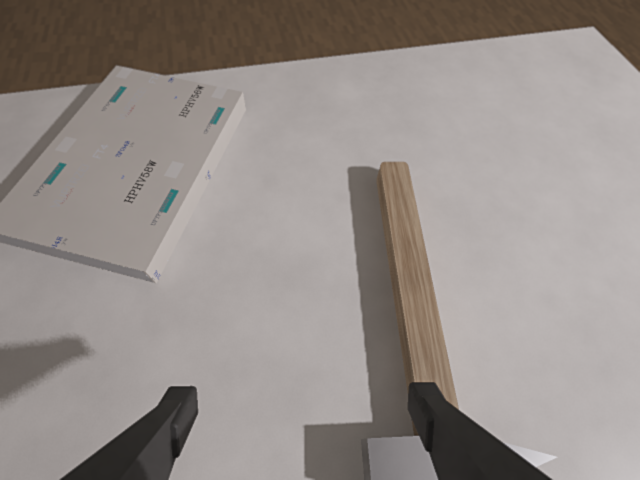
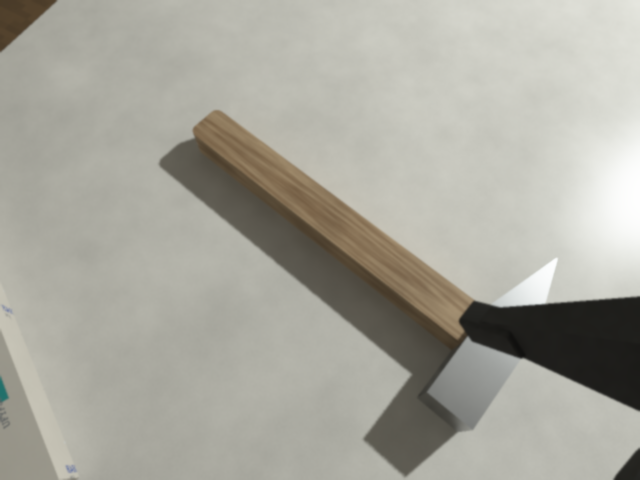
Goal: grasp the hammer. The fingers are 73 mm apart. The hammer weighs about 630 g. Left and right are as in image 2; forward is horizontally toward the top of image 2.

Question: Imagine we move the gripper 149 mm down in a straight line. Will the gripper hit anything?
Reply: Yes.
